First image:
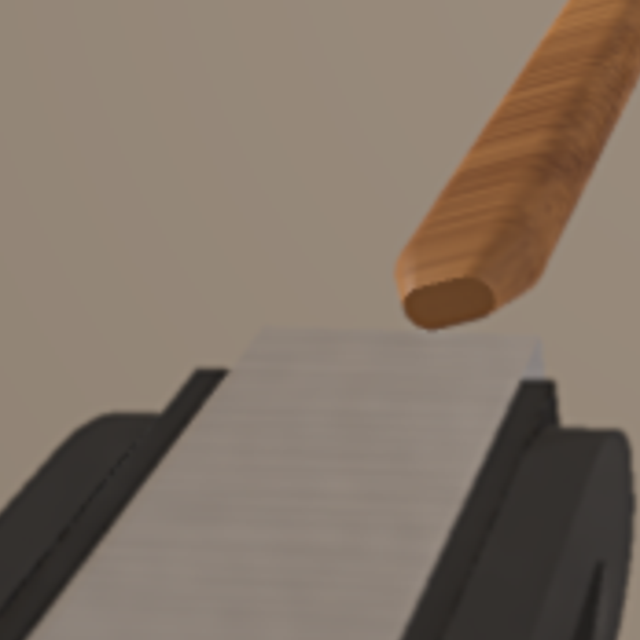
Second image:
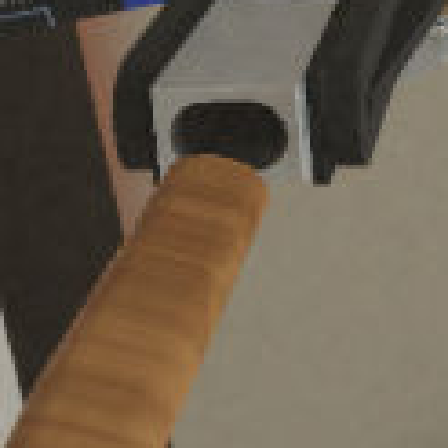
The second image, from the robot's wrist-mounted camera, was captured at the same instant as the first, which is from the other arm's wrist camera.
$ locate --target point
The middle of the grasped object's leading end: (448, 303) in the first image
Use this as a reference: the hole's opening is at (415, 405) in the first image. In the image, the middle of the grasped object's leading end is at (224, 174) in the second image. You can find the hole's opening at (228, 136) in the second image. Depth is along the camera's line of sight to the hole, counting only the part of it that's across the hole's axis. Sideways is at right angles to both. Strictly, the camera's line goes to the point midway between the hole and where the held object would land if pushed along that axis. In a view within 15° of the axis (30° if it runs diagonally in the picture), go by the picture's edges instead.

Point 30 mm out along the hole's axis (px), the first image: (555, 152)
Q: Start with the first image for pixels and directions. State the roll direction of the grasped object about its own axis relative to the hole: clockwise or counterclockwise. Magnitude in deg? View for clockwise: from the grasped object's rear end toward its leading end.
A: Clockwise, 18 deg
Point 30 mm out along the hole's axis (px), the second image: (164, 255)
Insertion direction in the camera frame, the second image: [0.03, -0.29, 0.96]
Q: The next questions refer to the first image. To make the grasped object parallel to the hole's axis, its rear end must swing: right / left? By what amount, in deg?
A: 0 deg
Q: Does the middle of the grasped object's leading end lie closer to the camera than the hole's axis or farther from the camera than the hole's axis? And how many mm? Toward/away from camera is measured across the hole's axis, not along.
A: Farther, 1 mm
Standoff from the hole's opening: 10 mm
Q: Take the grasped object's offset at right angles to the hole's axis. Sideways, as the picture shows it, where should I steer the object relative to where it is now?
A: Further right
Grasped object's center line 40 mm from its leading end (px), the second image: (124, 369)
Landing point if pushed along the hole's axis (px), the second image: (243, 138)
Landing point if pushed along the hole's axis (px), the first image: (389, 406)
